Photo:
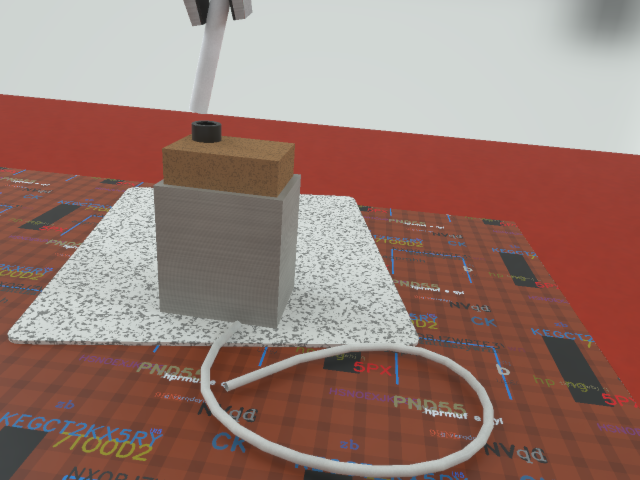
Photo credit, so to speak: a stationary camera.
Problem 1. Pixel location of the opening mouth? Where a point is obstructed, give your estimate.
(206, 123)
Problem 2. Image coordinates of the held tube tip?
(198, 110)
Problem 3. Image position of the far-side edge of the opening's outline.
(206, 121)
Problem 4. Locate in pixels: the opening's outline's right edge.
(216, 123)
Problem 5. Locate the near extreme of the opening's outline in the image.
(206, 125)
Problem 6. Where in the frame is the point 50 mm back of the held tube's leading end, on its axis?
(213, 34)
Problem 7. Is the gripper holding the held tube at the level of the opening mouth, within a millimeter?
no
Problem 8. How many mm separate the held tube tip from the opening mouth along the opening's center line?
7.9 mm
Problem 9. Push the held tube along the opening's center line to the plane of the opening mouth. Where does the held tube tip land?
(198, 122)
